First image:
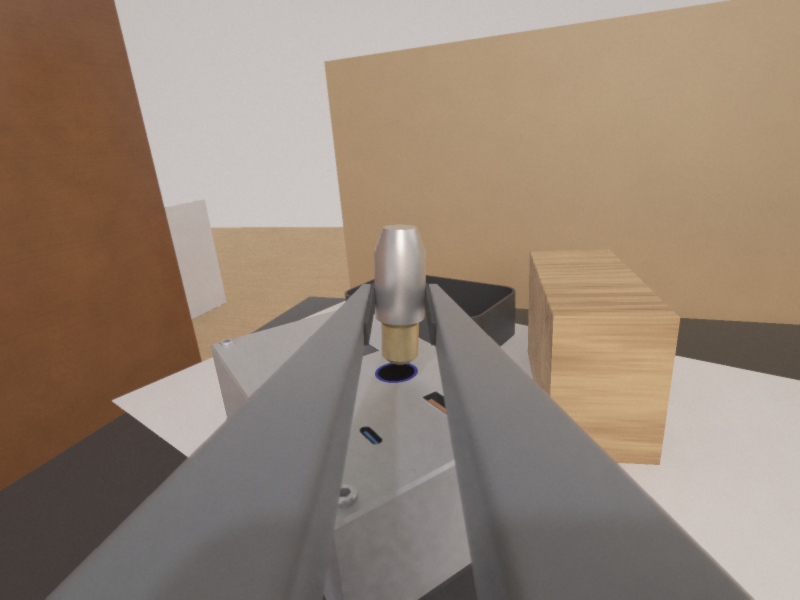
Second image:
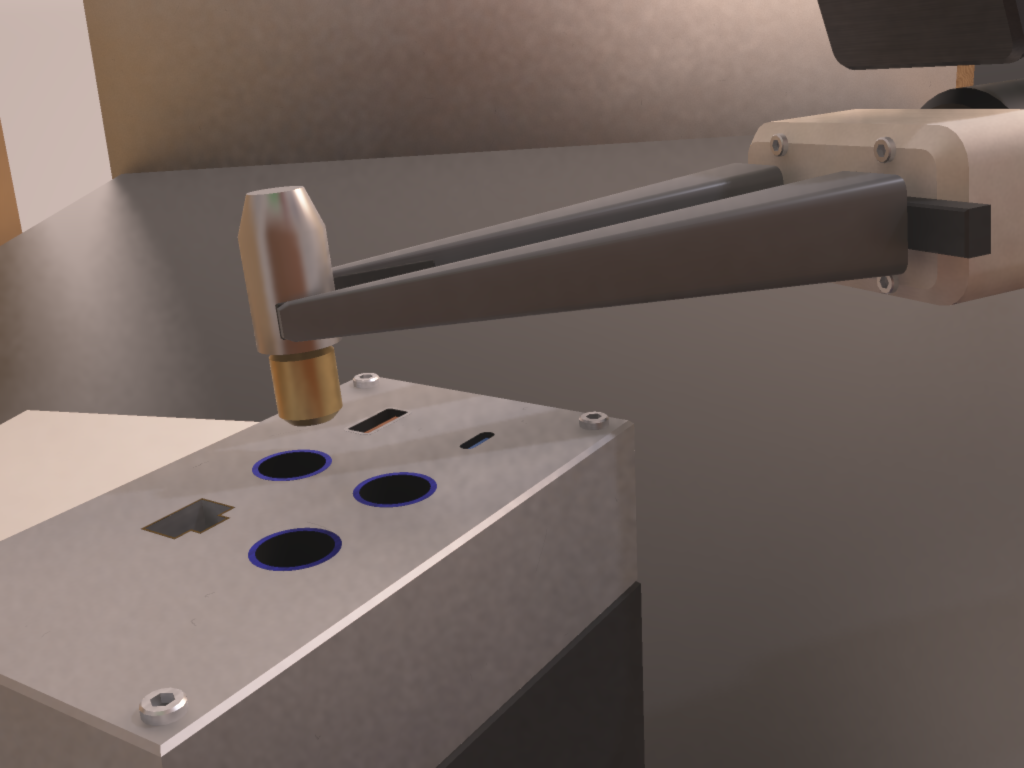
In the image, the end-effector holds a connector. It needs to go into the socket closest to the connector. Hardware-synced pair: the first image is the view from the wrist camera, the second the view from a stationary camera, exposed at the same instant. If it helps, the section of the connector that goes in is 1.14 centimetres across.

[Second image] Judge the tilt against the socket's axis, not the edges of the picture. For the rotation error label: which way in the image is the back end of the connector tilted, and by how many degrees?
Left, 2.4°
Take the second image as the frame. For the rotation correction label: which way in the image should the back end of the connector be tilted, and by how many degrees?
Right, 2.4°
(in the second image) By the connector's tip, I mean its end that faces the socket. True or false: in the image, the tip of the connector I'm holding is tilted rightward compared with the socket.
True
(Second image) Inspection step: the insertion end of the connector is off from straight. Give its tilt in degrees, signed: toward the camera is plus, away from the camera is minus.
3.8°
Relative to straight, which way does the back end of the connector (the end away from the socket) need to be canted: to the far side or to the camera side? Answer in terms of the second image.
Camera side
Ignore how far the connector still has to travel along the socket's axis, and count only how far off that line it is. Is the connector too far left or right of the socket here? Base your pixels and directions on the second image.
right
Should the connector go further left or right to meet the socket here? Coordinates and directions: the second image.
left
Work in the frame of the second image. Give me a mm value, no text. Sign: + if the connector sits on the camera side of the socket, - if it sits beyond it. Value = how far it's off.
-2.6
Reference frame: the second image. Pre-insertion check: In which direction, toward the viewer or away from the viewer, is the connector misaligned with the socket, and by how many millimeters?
Away from the viewer, 2.6 mm
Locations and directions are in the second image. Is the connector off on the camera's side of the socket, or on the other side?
the other side
